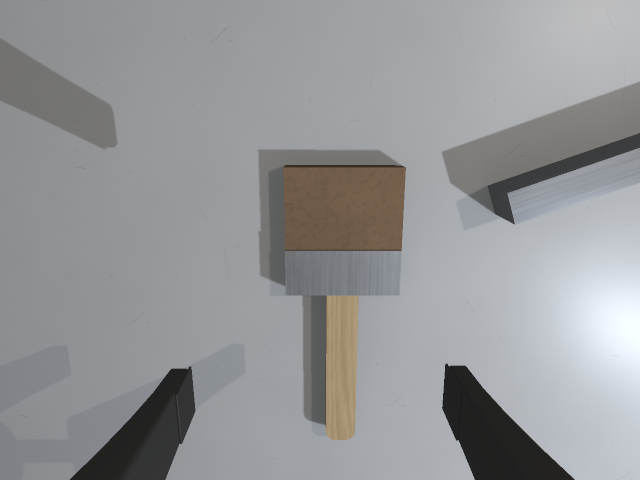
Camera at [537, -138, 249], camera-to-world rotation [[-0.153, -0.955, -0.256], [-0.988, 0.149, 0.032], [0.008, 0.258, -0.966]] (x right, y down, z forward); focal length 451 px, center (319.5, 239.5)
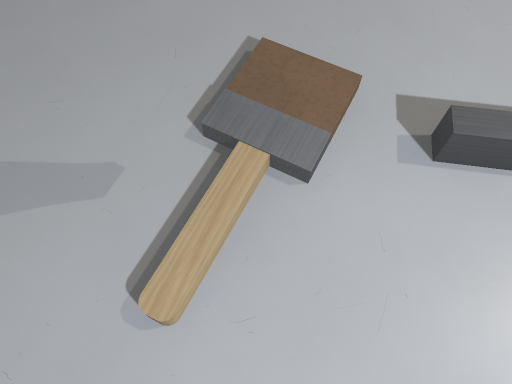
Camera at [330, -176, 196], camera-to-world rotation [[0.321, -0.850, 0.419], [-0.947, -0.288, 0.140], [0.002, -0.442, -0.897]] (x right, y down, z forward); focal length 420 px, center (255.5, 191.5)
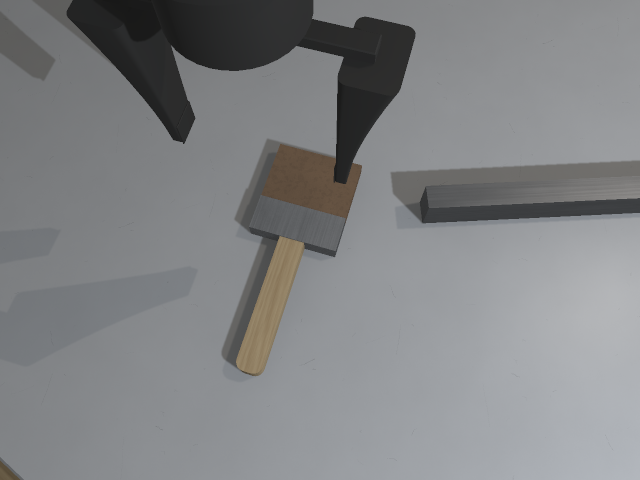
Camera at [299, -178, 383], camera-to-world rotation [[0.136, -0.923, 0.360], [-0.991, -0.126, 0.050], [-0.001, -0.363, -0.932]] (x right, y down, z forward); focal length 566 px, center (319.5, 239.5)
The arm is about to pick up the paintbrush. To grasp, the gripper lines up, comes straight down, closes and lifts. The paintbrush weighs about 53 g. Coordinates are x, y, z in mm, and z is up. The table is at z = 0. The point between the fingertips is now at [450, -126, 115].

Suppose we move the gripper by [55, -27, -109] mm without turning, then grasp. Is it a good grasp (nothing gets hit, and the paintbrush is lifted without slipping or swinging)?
Yes
